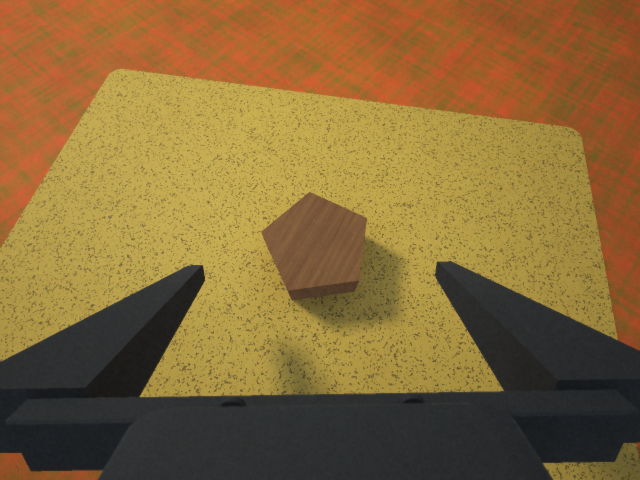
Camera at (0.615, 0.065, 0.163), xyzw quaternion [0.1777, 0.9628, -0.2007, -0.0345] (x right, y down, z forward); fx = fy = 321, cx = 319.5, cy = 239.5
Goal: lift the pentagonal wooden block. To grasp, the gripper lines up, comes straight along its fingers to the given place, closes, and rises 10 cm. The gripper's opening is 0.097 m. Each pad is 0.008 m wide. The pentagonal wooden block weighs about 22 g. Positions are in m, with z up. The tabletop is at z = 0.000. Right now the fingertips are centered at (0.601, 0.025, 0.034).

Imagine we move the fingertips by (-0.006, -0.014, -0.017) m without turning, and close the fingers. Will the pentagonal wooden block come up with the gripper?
Yes.

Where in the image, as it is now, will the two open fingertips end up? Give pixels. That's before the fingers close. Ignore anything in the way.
(222, 252) and (421, 249)

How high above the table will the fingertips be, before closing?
0.017 m

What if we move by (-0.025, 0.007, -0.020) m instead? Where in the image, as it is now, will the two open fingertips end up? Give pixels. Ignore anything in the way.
(272, 279) and (475, 276)

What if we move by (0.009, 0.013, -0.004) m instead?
(193, 309) and (429, 306)

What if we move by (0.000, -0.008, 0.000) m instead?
(199, 256) and (426, 253)

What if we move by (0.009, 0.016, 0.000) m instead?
(191, 314) and (436, 311)

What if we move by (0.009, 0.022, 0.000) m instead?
(194, 329) and (443, 325)

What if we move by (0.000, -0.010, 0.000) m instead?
(198, 250) and (424, 247)

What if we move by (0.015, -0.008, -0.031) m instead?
(191, 286) and (381, 283)
